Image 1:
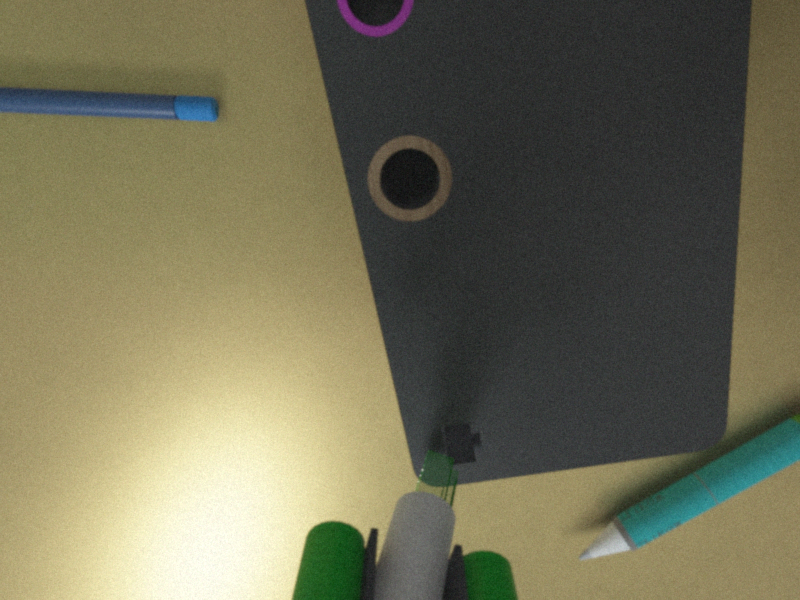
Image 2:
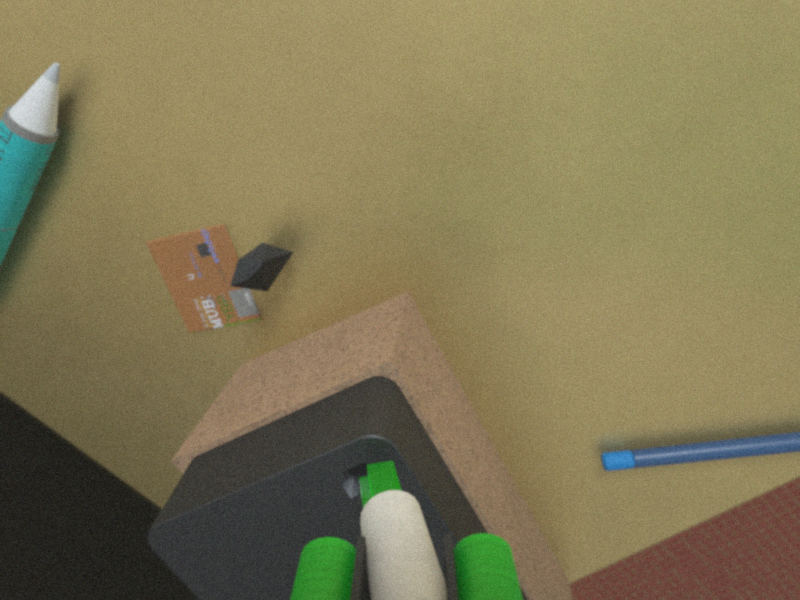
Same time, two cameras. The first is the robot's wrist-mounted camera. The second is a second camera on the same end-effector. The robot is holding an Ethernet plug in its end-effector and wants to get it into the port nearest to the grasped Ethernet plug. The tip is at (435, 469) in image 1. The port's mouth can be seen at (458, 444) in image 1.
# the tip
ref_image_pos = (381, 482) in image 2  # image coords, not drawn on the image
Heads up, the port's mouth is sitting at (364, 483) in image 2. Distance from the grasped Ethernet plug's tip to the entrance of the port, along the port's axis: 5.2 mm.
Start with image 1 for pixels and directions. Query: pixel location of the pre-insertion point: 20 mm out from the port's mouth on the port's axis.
(466, 503)

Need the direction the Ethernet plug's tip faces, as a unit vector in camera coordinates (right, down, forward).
[0.24, -0.42, 0.87]

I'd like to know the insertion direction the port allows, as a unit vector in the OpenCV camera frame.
[0.02, -0.38, 0.93]

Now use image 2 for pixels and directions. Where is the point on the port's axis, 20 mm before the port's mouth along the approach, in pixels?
(357, 545)

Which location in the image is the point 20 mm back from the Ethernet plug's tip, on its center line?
(394, 537)

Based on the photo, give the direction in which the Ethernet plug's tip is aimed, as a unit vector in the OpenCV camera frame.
[-0.18, -0.26, 0.95]

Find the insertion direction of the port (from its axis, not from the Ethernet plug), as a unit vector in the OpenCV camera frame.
[0.02, -0.38, 0.93]

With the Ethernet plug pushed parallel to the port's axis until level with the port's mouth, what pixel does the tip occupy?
(382, 467)

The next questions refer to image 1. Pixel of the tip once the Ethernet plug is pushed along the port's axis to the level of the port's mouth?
(434, 456)

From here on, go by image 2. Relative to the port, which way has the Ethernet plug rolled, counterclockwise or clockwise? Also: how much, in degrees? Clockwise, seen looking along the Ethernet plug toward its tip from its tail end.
24.8° clockwise

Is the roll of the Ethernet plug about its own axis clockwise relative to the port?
yes

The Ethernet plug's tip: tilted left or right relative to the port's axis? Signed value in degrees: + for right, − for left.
-10.6

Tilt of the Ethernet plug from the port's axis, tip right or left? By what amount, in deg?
10.6° left

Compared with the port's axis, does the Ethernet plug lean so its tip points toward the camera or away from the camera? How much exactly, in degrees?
8.2° away

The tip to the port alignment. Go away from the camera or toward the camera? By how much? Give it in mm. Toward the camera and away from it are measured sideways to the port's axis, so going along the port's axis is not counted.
5.7 mm away

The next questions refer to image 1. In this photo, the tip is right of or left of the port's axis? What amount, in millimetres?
6.5 mm left

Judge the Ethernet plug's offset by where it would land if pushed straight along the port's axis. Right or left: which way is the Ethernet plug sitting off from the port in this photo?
left
